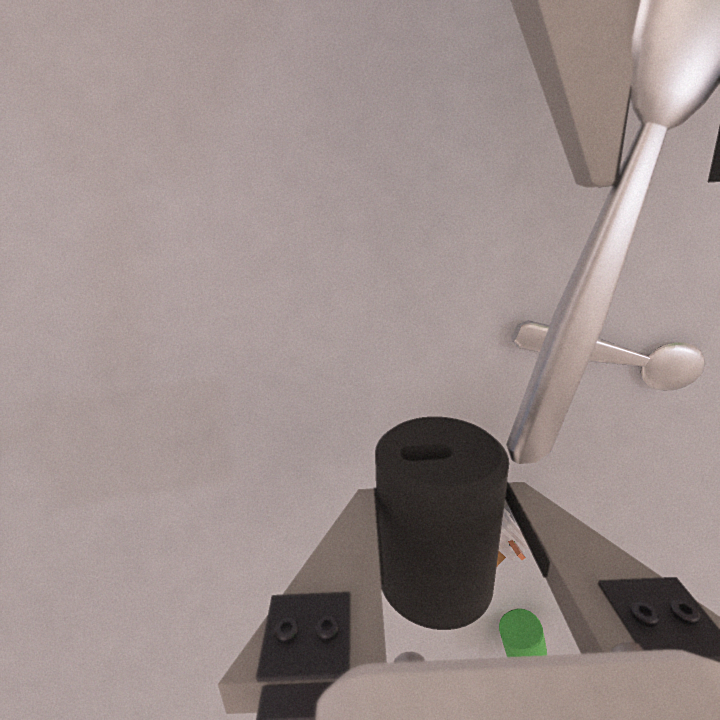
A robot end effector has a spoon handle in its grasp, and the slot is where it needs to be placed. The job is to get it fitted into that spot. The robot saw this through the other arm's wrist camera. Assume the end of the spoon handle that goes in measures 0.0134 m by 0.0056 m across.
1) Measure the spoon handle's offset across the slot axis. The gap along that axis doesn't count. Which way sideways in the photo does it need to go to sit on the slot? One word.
left
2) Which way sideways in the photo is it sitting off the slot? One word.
right
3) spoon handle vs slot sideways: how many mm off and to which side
26.3 mm, right
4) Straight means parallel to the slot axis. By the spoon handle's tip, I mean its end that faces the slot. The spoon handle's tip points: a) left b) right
a
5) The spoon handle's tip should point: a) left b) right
b
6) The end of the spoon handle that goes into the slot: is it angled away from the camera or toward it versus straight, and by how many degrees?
Toward the camera, 4°
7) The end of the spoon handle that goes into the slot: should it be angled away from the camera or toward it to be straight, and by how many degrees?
Away from the camera, 4°
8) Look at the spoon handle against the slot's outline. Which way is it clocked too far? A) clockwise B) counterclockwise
B
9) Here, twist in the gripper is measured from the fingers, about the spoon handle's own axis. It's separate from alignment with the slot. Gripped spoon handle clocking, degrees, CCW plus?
+12°
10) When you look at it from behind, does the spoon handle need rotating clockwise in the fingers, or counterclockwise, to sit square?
clockwise
